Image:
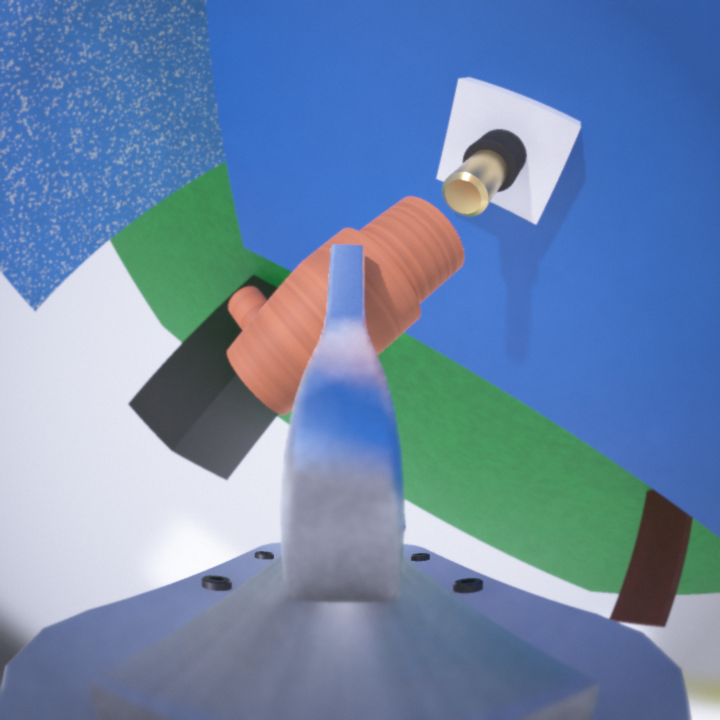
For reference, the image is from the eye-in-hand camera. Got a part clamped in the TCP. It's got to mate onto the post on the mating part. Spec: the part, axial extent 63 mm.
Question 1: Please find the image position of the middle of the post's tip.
(462, 196)
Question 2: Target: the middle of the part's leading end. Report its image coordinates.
(430, 234)
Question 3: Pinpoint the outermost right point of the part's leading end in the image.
(464, 260)
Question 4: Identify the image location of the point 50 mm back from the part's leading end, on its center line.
(292, 349)
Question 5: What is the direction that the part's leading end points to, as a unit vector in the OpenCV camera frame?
[0.75, -0.66, 0.07]
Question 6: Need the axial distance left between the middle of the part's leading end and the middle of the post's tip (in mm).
29.3 mm
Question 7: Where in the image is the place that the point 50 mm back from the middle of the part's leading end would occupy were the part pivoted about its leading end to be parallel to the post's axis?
(325, 360)
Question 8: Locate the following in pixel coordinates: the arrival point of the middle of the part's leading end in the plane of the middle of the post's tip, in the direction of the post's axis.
(462, 197)
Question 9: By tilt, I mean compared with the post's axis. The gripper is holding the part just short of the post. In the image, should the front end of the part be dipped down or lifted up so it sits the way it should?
down
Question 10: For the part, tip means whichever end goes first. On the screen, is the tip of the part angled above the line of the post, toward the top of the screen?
Yes
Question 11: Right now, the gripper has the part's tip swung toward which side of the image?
Right
